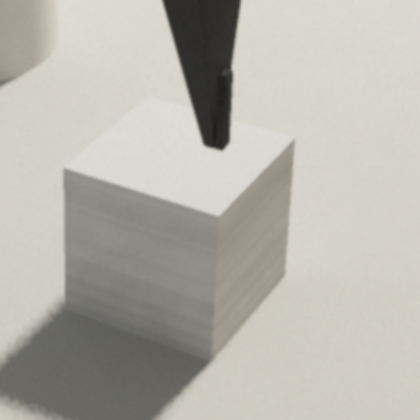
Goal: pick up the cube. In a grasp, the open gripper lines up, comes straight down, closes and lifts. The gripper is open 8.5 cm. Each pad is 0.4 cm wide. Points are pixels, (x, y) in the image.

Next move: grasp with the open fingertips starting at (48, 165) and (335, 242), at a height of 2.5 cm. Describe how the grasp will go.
It's held firmly, and lifts cleanly.
